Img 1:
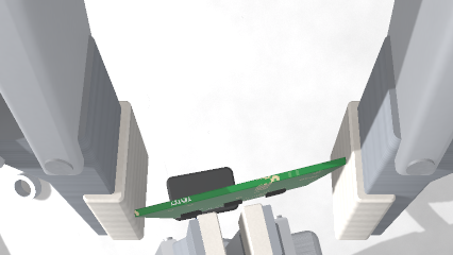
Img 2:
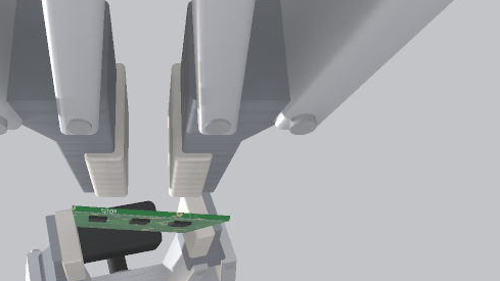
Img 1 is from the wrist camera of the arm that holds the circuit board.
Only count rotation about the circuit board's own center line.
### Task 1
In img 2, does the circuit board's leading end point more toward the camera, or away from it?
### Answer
Toward

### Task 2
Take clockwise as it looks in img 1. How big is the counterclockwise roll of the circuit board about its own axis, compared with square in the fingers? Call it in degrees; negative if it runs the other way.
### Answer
14

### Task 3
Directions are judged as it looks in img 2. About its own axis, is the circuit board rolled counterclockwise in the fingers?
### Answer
No

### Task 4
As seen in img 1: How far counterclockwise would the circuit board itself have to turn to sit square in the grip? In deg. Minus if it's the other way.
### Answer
-14

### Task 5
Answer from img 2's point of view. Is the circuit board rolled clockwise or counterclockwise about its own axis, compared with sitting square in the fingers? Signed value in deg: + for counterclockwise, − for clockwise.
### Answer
-14
